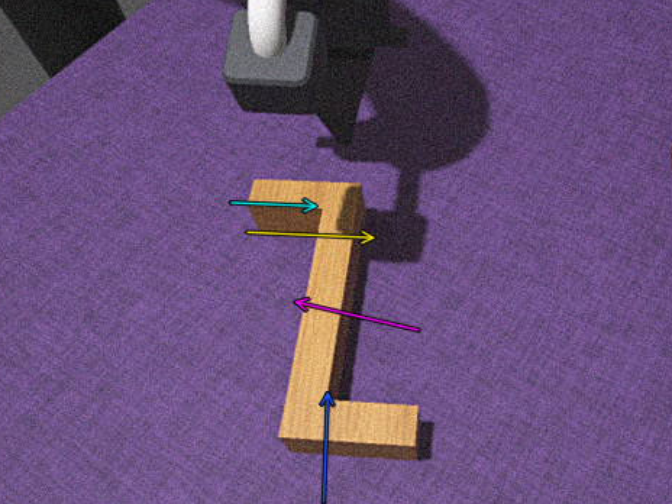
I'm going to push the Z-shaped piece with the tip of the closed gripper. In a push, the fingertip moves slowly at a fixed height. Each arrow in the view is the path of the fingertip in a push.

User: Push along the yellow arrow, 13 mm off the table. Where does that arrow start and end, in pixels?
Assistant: From (247, 232) to (373, 237)

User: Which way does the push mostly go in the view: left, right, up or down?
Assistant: right

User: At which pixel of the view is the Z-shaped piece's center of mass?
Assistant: (328, 308)

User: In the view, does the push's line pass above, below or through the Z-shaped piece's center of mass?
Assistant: Above it

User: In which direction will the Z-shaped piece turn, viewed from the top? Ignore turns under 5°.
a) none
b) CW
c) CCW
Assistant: b
